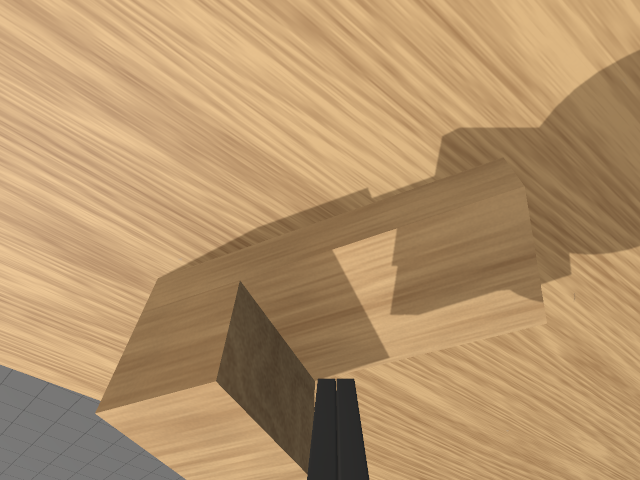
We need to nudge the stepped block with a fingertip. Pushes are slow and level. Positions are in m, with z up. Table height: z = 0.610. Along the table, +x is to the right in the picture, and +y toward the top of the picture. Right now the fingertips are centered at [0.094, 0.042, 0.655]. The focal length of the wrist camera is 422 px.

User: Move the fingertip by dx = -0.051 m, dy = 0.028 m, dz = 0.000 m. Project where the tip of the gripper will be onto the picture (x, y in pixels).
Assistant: [107, 329]

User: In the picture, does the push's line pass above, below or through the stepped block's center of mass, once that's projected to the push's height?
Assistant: Above it

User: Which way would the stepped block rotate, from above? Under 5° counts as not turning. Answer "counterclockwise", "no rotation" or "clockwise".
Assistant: counterclockwise
